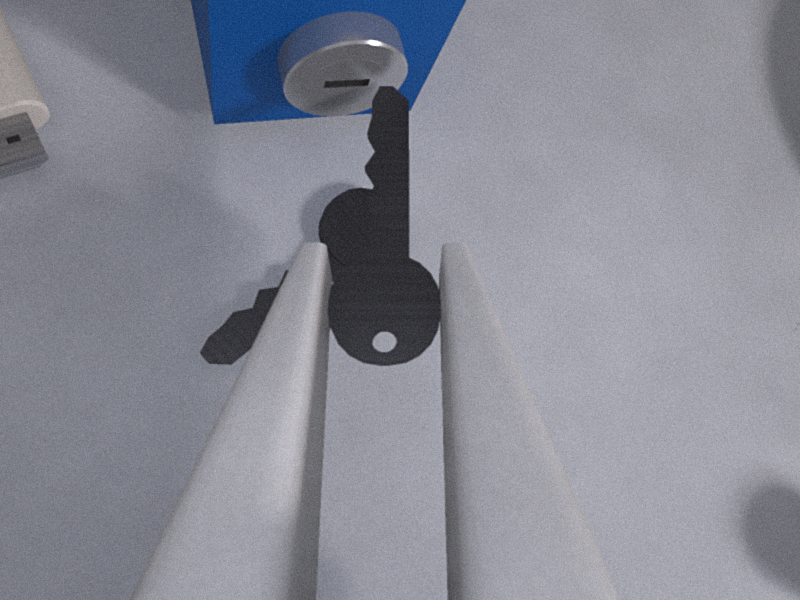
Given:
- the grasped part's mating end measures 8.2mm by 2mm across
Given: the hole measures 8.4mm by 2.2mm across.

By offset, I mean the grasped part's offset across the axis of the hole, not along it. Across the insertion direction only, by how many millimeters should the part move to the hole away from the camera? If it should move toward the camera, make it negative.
-2 mm
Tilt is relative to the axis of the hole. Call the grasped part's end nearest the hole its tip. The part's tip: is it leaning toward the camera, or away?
away
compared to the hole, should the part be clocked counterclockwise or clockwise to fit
clockwise
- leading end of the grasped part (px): (386,89)
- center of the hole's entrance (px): (346,83)
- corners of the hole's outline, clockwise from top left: (325,80), (370,78), (367,85), (323,88)
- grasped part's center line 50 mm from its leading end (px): (384,358)
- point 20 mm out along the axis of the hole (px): (371,184)
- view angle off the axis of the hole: 58°
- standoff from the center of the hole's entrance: 2 mm
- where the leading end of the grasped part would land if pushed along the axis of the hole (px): (384,79)
